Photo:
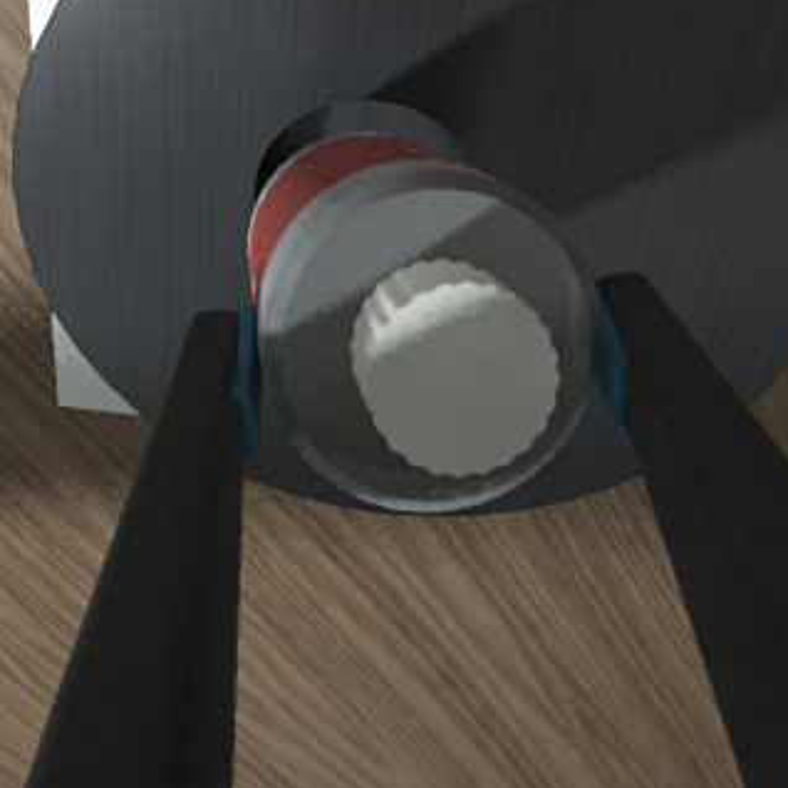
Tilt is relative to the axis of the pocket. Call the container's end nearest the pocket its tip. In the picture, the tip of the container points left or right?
left

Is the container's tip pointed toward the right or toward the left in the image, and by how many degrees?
Toward the left, 8.5°

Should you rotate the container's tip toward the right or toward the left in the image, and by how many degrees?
Toward the right, 8.5°

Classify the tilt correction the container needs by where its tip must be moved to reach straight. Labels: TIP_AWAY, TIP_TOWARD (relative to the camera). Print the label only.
TIP_TOWARD

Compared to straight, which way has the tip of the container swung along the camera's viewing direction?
Away from the camera

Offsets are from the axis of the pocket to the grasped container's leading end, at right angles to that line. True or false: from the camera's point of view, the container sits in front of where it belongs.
True
